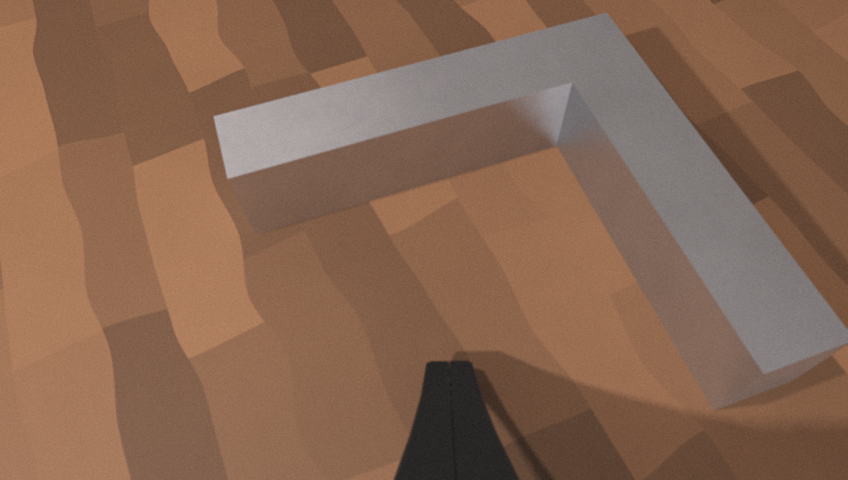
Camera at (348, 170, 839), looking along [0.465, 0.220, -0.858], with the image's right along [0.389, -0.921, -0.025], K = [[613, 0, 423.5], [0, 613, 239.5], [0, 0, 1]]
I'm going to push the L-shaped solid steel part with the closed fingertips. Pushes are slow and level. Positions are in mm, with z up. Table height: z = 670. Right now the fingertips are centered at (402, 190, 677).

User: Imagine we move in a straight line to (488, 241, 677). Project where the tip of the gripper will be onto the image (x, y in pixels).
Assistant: (404, 99)

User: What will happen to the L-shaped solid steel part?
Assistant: It slides, and turns clockwise by about 25° (seen from above).

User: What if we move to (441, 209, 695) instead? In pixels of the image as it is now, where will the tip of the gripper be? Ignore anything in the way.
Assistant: (436, 195)

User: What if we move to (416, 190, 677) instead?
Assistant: (467, 320)
